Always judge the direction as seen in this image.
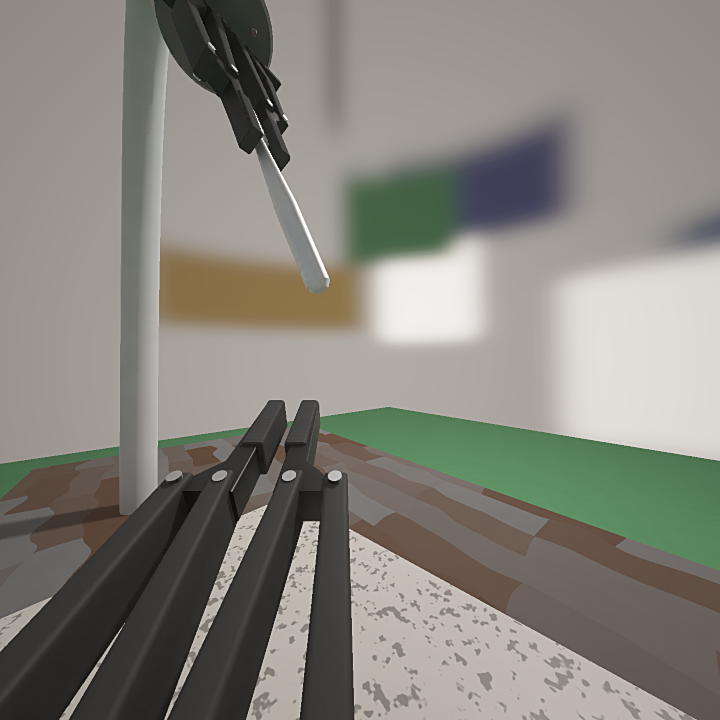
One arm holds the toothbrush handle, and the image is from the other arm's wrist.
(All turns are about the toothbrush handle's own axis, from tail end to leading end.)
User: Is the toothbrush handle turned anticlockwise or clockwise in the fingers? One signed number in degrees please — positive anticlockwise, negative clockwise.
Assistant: -19

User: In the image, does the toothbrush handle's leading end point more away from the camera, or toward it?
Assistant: toward

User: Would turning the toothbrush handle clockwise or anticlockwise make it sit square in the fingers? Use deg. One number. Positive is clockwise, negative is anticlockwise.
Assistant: -19
